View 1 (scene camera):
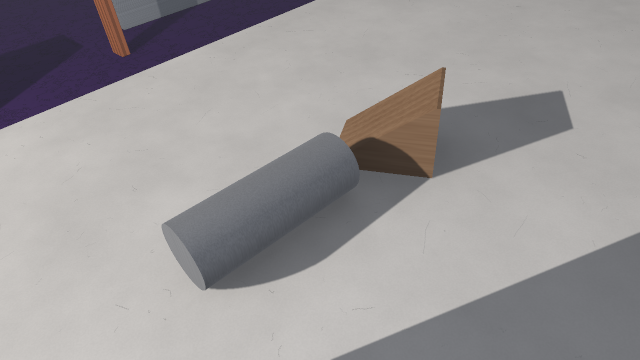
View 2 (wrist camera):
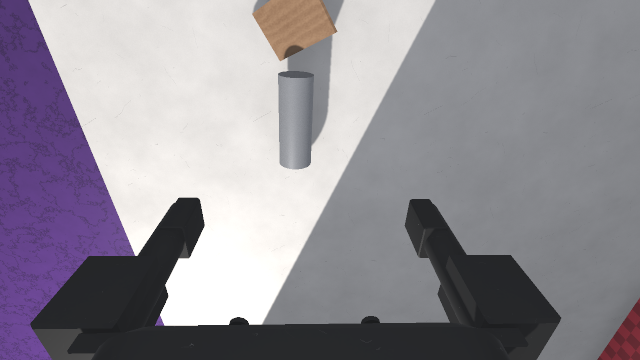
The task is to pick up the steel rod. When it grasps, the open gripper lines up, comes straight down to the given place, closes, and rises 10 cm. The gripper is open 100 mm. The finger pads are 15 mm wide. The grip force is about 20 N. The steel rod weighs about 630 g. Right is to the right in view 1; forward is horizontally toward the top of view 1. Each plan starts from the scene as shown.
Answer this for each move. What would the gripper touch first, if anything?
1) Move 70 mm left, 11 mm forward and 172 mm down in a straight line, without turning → The steel rod
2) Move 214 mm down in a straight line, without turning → The table
